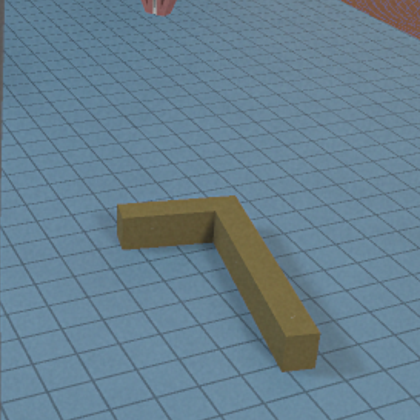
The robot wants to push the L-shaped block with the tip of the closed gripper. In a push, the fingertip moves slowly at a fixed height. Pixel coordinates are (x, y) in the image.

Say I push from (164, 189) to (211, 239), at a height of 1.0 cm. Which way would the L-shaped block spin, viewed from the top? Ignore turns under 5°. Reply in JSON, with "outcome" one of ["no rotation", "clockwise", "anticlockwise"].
{"outcome": "no rotation"}
